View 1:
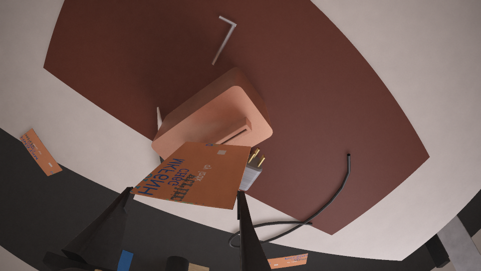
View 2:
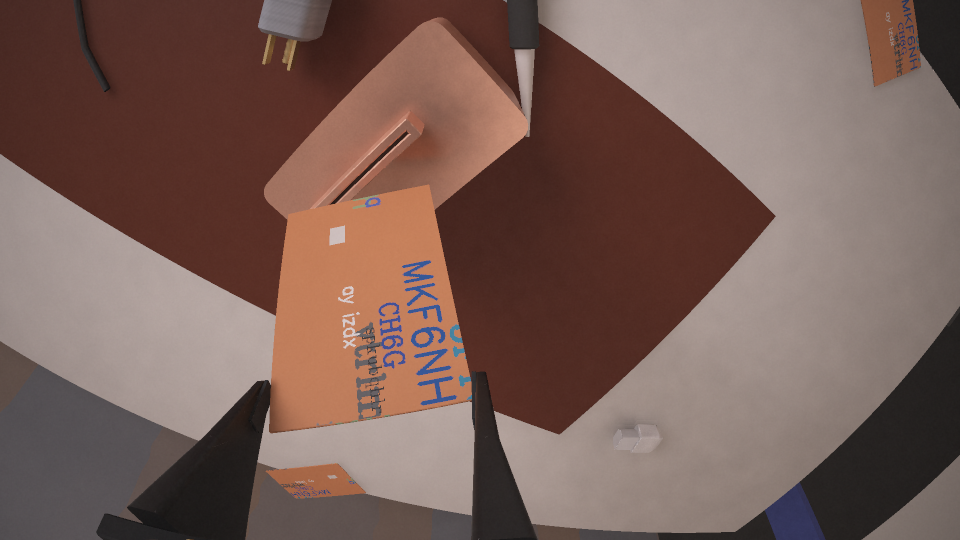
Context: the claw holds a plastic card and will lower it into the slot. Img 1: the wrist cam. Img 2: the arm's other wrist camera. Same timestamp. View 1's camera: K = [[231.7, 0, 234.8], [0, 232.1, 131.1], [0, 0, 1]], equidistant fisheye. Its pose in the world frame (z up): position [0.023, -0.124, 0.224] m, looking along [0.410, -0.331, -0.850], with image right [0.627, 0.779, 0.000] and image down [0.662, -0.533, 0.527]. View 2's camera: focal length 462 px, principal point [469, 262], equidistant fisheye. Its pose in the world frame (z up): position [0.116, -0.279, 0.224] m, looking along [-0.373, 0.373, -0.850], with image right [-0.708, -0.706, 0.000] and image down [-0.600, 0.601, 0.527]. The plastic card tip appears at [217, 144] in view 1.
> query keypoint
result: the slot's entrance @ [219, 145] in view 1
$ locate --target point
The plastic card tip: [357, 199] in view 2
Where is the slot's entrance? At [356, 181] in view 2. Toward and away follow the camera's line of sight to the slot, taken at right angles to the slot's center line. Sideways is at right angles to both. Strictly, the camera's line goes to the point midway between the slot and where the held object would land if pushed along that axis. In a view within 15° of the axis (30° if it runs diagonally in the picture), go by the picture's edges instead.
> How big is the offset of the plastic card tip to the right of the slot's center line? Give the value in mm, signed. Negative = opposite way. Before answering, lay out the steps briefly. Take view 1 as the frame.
Tip at [217, 144], slot at [219, 145]
Gap along the axis ≈ 5.4 mm
Pushed straight in, it lands at [218, 140]
Its miss has a component of 1.5 px to the left
Scale that way ≈ 1.2 px/mm
Offset = 1.5 / 1.2 = 1.2 mm
Answer: -1.2
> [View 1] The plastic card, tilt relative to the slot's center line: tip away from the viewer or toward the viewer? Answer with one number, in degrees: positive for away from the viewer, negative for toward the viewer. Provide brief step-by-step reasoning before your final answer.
Tip at [217, 144]
50 mm back along its center line: [199, 170]
If it were straight, that would be at [213, 189]
The difference has a component of 14.6 px toward the viewer
At about 1.15 px/mm, that's 14.6 / 1.15 = 12.7 mm
Its rear end leans asin(12.7 / 50) = 15° that way, so its tip points away from the viewer
Answer: 15
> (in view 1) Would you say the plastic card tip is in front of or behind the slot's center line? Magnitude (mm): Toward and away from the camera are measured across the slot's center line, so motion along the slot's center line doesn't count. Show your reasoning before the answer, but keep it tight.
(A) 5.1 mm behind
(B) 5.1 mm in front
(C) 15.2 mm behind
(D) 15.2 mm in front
View 1: tip at [217, 144], slot at [219, 145]
View 2: tip at [357, 199], slot at [356, 181]
Let g be the gap along the axis, d the offset away from view 1's camera, and s the offset to the right in view 1
s ≈ -1.2 mm
In view 1 it looks -1.0 mm out along the axis: 0.58 g + 0.81 d = -1.0
In view 2 it looks 5.6 mm out along the axis: 0.43 g - 0.76 d + 0.49 s = 5.6
Solving: g = 5.4 mm, d = -5.1 mm
Answer: B
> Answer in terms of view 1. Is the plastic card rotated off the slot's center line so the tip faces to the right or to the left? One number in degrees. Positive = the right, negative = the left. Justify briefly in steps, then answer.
Tip at [217, 144]
50 mm back along its center line: [199, 170]
If it were straight, that would be at [213, 189]
The difference has a component of 15.4 px to the left
At about 1.61 px/mm, that's 15.4 / 1.61 = 9.6 mm
Its rear end leans asin(9.6 / 50) = 11° that way, so its tip points to the right
Answer: 11
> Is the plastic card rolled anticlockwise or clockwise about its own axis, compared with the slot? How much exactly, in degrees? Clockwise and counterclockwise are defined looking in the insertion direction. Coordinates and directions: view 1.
clockwise, 35°
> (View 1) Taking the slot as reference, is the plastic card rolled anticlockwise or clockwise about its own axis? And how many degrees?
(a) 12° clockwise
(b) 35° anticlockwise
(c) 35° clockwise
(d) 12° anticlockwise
c
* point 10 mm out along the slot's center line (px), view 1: [218, 153]
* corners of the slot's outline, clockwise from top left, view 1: [195, 159], [244, 129], [245, 130], [196, 160]
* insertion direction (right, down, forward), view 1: [0.00, -0.53, 0.85]
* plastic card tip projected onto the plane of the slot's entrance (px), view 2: [360, 193]
